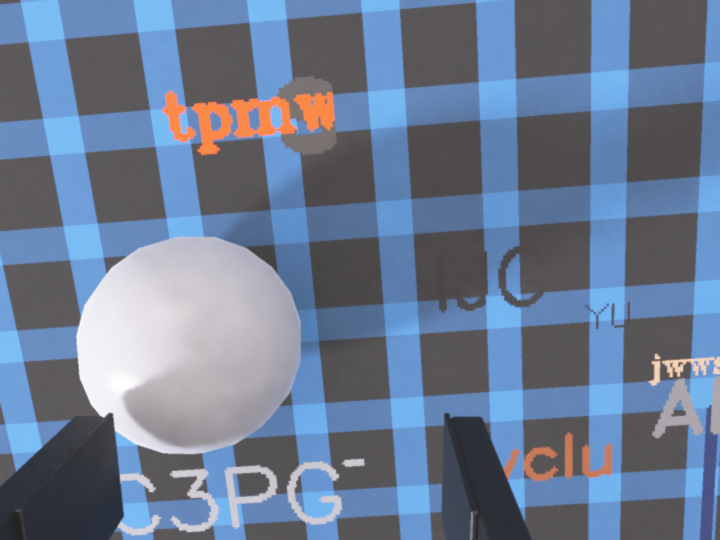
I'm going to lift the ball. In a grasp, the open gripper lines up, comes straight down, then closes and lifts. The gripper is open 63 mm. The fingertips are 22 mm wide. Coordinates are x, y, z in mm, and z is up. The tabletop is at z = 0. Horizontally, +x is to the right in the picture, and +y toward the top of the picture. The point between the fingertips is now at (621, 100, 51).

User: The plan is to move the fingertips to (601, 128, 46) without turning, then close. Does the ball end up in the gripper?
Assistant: No
